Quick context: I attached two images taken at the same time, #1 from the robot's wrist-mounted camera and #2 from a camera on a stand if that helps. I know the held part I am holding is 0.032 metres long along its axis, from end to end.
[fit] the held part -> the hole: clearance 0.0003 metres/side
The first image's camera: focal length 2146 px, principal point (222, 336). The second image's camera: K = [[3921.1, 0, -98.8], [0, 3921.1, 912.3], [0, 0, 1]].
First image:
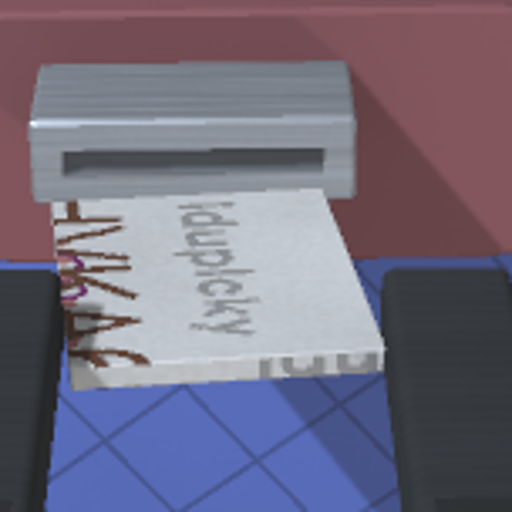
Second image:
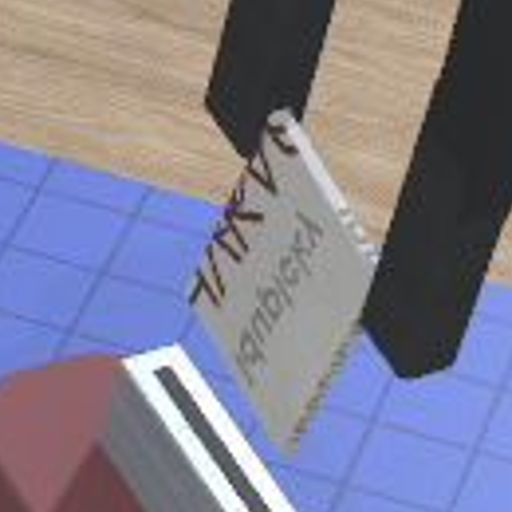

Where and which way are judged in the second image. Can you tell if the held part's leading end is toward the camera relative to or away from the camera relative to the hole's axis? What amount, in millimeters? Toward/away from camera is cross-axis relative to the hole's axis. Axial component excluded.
away, 1.0 mm
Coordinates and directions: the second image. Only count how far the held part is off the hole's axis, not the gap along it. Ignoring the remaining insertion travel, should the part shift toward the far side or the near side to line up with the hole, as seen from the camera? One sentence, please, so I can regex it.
It should shift toward the near side.
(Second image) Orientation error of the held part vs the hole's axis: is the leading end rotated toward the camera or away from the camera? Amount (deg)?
away, 3°
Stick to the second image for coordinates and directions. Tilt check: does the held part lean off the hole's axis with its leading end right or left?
left
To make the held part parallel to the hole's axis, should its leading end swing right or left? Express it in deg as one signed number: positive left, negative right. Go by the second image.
-7
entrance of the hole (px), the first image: (193, 162)
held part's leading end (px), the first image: (187, 205)
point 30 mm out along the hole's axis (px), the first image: (189, 317)
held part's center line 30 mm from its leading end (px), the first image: (226, 358)
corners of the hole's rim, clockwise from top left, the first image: (61, 151), (324, 147), (324, 173), (62, 176)
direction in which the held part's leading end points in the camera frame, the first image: [-0.11, -0.44, 0.89]
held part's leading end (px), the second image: (238, 372)
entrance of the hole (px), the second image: (211, 441)
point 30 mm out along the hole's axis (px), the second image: (269, 261)
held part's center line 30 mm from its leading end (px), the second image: (325, 204)
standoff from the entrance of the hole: 11.2 mm
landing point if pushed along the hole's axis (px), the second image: (217, 436)
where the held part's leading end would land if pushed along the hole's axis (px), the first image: (188, 152)
